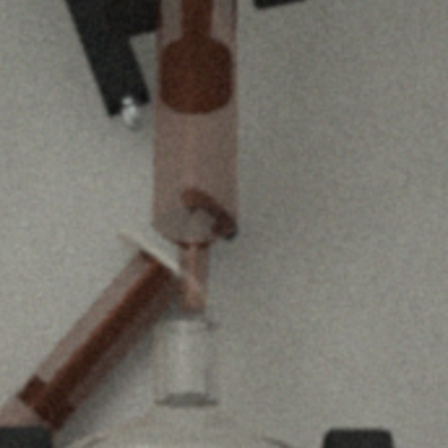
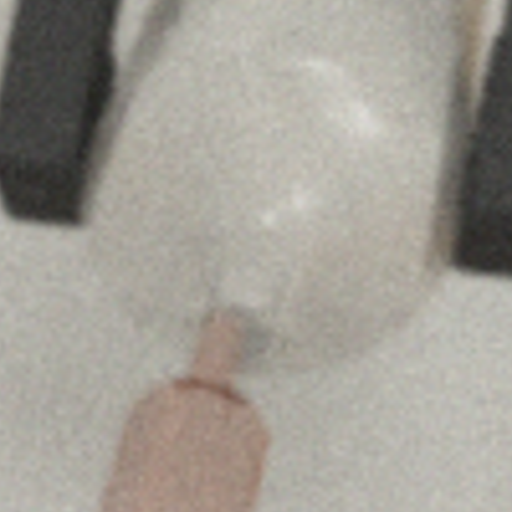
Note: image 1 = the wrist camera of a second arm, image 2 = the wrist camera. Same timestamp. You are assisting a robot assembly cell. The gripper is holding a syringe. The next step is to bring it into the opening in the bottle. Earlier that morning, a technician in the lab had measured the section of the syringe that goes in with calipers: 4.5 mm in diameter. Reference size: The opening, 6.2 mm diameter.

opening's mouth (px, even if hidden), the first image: (187, 325)
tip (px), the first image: (193, 311)
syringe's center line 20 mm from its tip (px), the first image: (194, 181)
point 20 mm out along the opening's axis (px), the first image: (188, 191)
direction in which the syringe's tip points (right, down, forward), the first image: [-0.02, 0.98, -0.22]
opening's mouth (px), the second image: (233, 341)
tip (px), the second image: (224, 329)
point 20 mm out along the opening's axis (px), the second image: (195, 485)
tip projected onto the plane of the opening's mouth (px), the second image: (226, 319)
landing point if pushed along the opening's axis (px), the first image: (193, 321)

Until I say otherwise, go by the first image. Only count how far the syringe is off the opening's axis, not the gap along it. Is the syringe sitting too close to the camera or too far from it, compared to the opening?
Too close

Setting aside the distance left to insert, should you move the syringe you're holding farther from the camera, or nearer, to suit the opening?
Farther

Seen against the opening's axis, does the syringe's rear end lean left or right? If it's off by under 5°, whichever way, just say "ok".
ok

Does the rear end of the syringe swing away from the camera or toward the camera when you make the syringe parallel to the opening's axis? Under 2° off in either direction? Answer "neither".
toward

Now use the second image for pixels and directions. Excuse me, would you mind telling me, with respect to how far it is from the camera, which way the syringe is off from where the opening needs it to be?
Too near the camera

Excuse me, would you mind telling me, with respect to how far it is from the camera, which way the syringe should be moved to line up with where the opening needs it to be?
Farther from the camera
